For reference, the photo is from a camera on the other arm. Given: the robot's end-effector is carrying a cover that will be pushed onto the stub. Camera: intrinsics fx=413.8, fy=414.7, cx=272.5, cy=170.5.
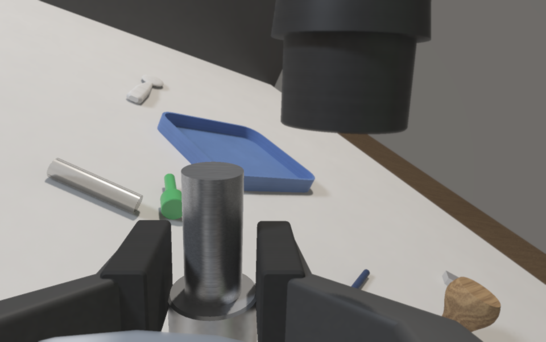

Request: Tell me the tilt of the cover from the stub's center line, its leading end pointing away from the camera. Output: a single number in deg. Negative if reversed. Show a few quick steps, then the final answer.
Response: If it were straight, the cover would be seen about 80° from end-on
It's seen about 84° from end-on
Its back end leans 84 - 80 = 4° away from the camera, so its leading end points towards the camera
Final answer: -4
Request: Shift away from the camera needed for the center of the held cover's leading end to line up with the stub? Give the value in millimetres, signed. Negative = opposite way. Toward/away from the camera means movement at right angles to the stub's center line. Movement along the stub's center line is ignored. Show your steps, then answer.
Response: Leading end at (342, 125), stub at (212, 170)
Gap along the axis ≈ 14.9 mm
Pushed straight on, it lands at (334, 217)
Its miss has a component of 42.7 px towards the camera
Scale that way ≈ 1.84 px/mm
Offset = 42.7 / 1.84 = 23.2 mm
Final answer: +23.2
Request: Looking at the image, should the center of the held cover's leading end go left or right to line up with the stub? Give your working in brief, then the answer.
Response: Leading end at (342, 125), stub at (212, 170)
Gap along the axis ≈ 14.9 mm
Pushed straight on, it lands at (334, 217)
Its miss has a component of 120.6 px right
Scale that way ≈ 5.39 px/mm
Offset = 120.6 / 5.39 = 22.4 mm
Final answer: Left
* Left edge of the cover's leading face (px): (280, 123)
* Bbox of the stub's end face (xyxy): [181, 161, 243, 180]
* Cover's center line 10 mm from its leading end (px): (347, 55)
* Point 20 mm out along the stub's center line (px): (212, 73)
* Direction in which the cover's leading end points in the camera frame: [-0.03, 0.97, 0.23]
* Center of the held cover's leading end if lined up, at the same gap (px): (212, 99)
